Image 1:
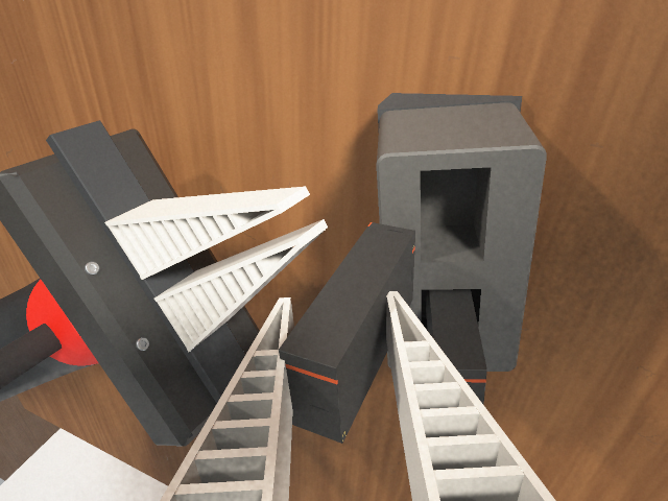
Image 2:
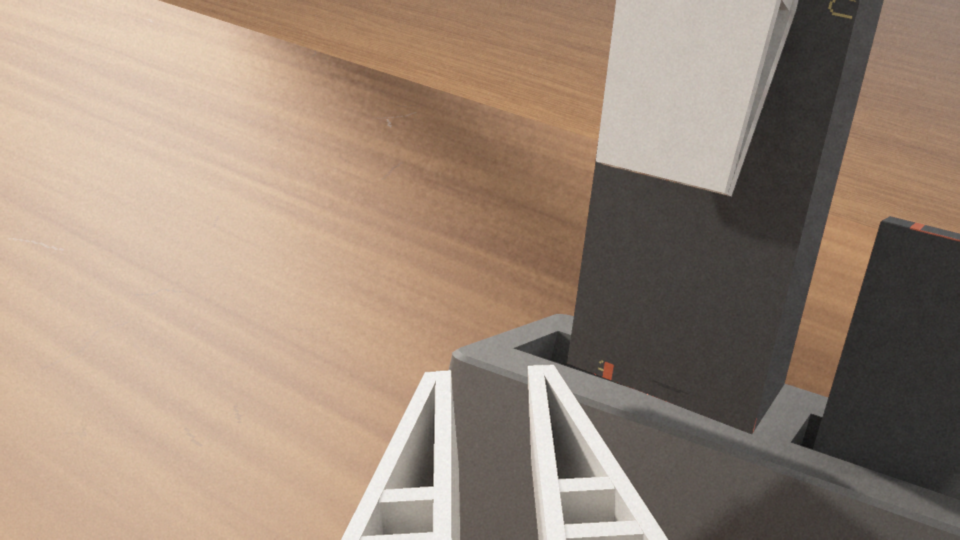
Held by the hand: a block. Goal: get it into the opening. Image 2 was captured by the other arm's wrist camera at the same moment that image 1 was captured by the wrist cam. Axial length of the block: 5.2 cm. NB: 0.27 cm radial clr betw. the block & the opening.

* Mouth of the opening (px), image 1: (453, 218)
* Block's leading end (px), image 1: (392, 262)
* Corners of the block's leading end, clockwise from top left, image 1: (371, 221), (415, 230), (412, 299), (372, 289)
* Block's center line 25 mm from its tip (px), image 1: (359, 317)
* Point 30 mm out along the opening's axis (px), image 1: (466, 282)
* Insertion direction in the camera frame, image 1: [0.10, -0.55, 0.83]
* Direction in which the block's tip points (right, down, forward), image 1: [0.42, -0.54, 0.73]
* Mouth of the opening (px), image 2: (628, 369)
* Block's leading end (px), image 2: (675, 374)
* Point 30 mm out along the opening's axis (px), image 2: (680, 170)
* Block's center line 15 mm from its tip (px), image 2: (695, 272)
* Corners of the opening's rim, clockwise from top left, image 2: (512, 348), (557, 330), (741, 390), (713, 416)
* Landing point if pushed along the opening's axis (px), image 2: (663, 418)
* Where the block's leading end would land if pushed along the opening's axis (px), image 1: (392, 250)

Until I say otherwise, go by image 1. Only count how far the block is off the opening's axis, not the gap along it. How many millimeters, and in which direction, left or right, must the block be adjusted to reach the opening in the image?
18.2 mm, right

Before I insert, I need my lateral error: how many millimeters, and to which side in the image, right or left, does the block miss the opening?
18.2 mm, left

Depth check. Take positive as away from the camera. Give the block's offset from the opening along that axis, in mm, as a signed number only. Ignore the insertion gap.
+9.1

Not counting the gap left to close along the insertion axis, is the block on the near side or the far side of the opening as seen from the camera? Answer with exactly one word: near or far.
far

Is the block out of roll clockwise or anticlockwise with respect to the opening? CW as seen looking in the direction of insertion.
Clockwise

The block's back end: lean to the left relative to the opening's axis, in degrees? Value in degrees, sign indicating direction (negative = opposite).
19

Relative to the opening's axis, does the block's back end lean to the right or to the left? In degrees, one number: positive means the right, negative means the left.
-19

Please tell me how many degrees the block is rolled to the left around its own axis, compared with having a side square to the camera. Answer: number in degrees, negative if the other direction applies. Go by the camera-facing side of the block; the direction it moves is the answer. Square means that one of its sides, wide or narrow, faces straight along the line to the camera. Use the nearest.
23

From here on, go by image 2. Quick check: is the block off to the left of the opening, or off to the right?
It's off to the right.

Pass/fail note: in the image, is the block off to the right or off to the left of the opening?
Off to the right

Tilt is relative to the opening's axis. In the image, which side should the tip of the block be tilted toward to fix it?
Left

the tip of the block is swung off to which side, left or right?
right
